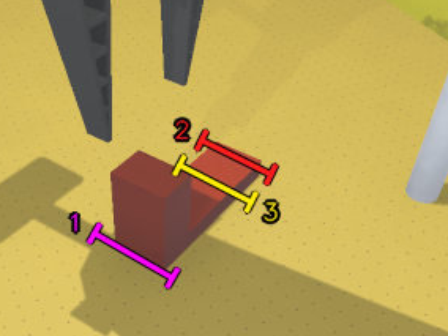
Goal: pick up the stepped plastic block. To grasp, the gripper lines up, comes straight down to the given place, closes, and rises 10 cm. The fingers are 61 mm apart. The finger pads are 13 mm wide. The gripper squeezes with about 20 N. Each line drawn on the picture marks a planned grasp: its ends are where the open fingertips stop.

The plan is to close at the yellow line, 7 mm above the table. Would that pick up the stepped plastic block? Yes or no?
Yes
